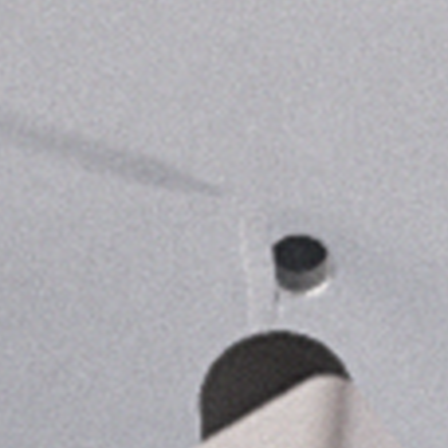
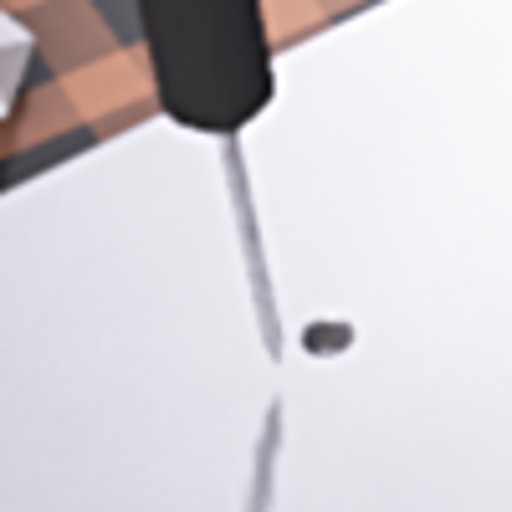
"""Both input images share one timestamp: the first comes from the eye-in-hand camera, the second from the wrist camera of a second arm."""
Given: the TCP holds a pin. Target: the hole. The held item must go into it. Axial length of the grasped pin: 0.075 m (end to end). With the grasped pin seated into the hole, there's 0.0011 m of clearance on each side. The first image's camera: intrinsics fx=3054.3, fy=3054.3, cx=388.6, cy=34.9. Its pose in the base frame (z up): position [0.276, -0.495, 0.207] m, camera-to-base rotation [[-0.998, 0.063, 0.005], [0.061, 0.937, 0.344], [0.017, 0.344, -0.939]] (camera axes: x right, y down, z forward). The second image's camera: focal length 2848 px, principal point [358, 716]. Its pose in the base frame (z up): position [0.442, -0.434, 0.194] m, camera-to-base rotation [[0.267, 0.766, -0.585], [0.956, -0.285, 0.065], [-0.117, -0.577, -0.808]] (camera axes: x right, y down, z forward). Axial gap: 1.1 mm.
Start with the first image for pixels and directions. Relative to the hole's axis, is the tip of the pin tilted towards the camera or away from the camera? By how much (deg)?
0°

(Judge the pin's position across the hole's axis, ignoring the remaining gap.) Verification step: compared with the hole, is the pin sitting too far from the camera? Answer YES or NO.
NO

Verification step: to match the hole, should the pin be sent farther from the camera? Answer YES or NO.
YES

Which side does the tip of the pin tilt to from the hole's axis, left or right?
left

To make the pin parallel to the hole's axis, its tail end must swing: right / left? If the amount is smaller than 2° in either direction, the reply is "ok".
left

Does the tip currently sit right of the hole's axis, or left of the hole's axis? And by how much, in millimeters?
3.2 mm left

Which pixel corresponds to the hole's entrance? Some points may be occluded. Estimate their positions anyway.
[298, 266]

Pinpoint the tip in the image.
[252, 209]

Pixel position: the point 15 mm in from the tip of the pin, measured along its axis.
[264, 308]

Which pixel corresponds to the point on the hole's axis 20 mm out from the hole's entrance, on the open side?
[295, 407]

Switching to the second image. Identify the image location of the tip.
[278, 365]

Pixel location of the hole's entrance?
[327, 336]

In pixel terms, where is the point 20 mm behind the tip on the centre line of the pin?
[235, 170]

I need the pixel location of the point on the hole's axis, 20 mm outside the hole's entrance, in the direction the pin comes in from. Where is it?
[293, 154]

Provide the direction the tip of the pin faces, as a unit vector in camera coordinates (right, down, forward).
[0.14, 0.63, 0.76]

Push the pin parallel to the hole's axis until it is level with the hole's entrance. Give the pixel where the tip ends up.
[280, 375]

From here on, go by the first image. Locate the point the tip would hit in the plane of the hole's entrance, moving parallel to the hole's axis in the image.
[252, 202]

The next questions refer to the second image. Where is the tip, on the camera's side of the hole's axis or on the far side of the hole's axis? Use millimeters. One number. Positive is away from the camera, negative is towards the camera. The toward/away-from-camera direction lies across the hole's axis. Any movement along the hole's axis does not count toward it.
-3.2

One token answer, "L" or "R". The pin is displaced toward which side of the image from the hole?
L

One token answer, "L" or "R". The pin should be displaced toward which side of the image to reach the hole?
R
